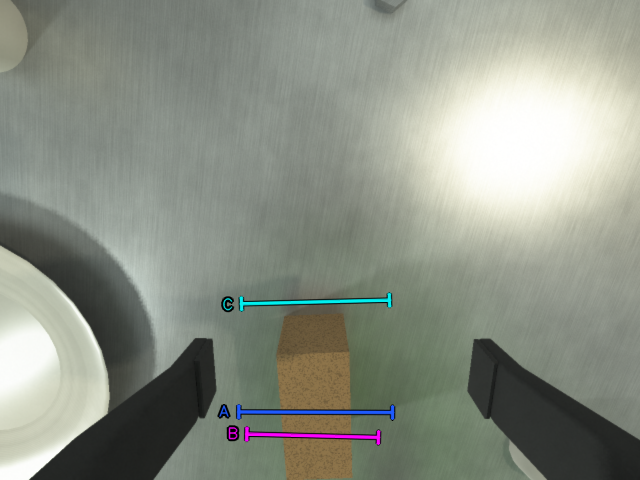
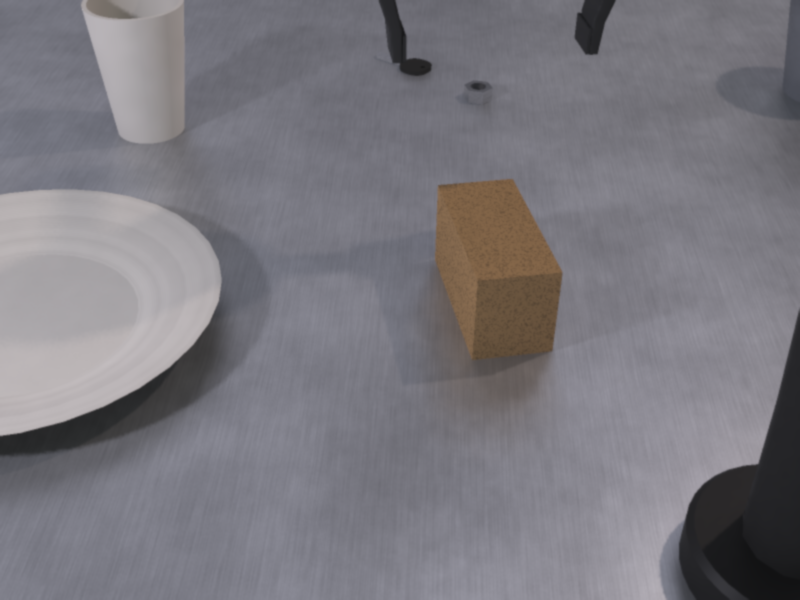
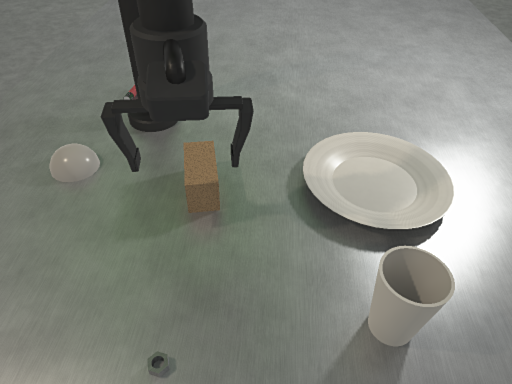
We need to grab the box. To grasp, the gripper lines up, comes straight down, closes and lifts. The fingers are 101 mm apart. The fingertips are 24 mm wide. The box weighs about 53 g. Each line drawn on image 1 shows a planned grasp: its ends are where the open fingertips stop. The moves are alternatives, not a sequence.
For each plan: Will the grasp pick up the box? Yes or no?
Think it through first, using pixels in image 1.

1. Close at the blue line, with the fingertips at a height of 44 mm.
Open fingertips: (238, 411) and (392, 412)
Way in: clear.
The fingers overlap it by 8 mm from their tips.
Width at the pads: 44 mm
Once gripped, the pads press on it head-on.
Weight: about 53 g
Center of mass: (316, 392), 2 mm horizontally from the middle of where it's gripped
The pads can hold that.
Answer: Yes

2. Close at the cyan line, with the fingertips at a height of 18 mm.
Open fingertips: (241, 303) and (389, 300)
Way in: clear.
Between the pads: nothing. They close 6 mm to the side of it.
Answer: No
